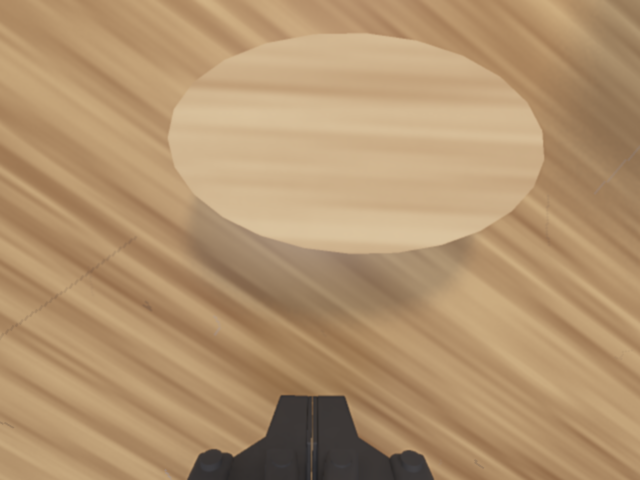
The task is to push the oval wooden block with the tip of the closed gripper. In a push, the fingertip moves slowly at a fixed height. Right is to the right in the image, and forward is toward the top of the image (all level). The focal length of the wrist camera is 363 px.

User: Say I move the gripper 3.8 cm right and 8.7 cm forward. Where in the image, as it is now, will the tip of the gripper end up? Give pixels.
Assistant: (460, 118)

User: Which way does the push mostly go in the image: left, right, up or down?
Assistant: up

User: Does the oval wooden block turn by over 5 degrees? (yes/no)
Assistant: yes

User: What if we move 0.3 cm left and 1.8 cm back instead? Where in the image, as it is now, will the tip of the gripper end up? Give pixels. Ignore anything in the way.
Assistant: (302, 479)

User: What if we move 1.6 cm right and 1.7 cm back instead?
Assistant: (364, 477)
